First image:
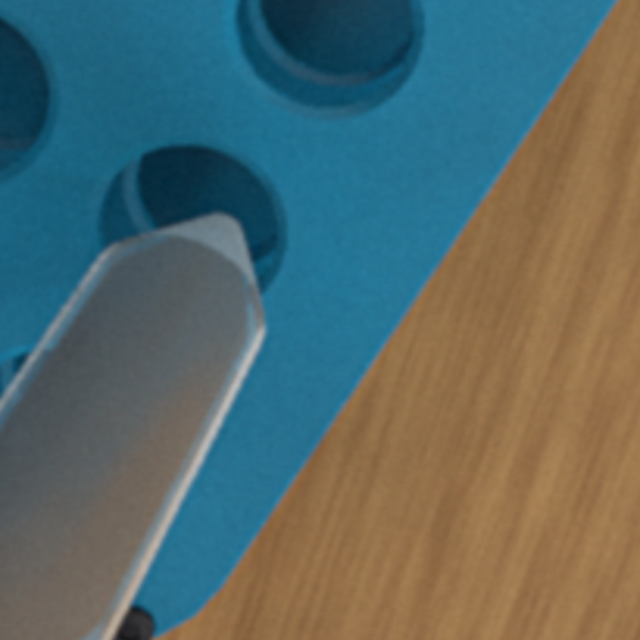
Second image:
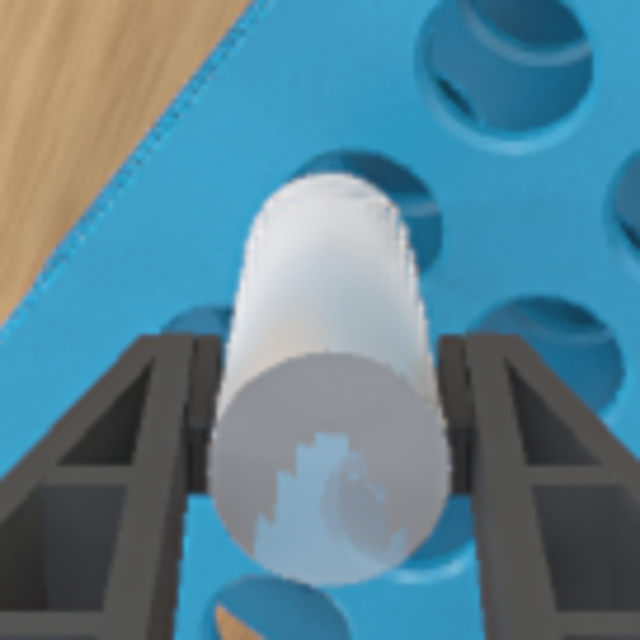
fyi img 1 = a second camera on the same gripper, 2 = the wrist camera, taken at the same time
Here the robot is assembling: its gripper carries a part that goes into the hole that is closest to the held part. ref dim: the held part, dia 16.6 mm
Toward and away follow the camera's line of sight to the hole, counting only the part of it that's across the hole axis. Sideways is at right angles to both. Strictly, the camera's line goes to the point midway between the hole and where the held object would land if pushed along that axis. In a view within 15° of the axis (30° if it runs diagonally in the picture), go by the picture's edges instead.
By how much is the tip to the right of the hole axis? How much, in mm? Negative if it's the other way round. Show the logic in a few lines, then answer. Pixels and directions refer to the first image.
Tip at (221, 232), hole at (187, 231)
Gap along the axis ≈ 0.9 mm
Pushed straight in, it lands at (222, 230)
Its miss has a component of 35.4 px to the right
Scale that way ≈ 10.45 px/mm
Offset = 35.4 / 10.45 = 3.4 mm
Answer: +3.4

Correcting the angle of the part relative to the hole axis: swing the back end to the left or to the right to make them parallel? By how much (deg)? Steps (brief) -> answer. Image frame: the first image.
Tip at (221, 232)
50 mm back along its center line: (33, 548)
If it were straight, that would be at (146, 372)
The difference has a component of 137.7 px to the left
At about 13.84 px/mm, that's 137.7 / 13.84 = 9.9 mm
Its back end leans asin(9.9 / 50) = 11° that way, so its tip points to the right
Answer: right, 11 degrees

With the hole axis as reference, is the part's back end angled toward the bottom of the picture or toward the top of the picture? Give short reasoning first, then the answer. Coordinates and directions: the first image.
Tip at (221, 232)
50 mm back along its center line: (33, 548)
If it were straight, that would be at (146, 372)
The difference has a component of 181.5 px toward the bottom of the picture
At about 12.39 px/mm, that's 181.5 / 12.39 = 14.6 mm
Its back end leans asin(14.6 / 50) = 17° that way, so its tip points toward the top of the picture
Answer: down

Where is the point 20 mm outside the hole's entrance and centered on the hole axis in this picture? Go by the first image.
(158, 277)

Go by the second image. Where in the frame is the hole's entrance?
(362, 231)

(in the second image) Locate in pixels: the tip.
(329, 230)

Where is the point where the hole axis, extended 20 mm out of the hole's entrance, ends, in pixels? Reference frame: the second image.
(321, 319)

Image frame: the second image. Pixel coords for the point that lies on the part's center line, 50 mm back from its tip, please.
(329, 328)

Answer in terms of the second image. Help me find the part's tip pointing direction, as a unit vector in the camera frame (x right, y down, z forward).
[0.00, -0.24, 0.97]

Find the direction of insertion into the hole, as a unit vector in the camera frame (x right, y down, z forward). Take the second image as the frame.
[0.21, -0.50, 0.84]

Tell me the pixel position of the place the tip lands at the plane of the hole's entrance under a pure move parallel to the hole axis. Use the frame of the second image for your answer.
(331, 227)

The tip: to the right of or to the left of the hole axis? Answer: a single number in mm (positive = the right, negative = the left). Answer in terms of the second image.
-3.2

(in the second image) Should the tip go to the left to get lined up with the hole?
no

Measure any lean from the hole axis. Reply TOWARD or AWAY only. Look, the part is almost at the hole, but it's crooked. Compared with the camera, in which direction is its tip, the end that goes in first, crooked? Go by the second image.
AWAY

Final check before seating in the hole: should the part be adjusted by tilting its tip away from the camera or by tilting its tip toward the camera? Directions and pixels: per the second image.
It should be adjusted by tilting its tip 20° toward the camera.
